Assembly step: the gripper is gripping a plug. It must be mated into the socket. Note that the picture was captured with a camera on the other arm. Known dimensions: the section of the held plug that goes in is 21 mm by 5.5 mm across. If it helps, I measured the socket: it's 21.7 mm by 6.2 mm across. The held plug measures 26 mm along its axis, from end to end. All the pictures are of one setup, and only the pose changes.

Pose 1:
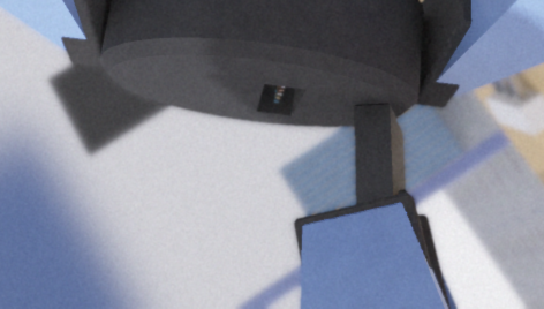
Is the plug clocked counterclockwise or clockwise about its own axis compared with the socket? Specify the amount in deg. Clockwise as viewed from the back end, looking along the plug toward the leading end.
counterclockwise, 20°

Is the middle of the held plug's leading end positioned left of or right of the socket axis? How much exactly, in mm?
right, 16.6 mm

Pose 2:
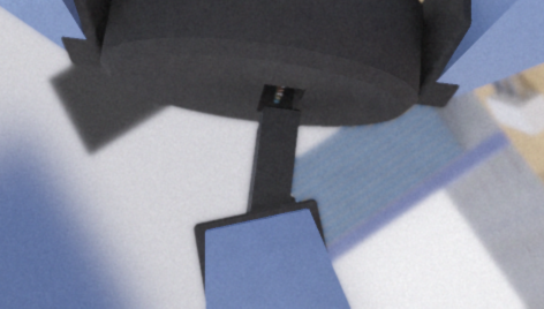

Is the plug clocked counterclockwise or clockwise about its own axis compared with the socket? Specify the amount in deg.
0°

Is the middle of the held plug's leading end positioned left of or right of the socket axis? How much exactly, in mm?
0.0 mm

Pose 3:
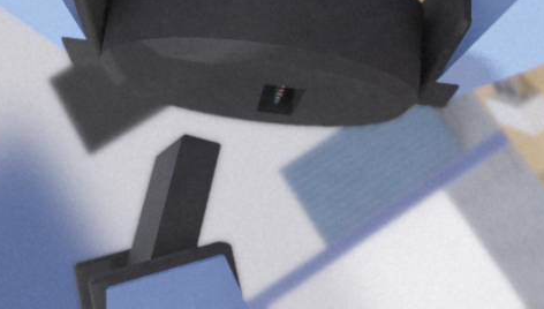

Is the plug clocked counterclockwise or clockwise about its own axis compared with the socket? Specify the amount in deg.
clockwise, 14°

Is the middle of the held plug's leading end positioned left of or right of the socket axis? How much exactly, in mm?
left, 13.0 mm
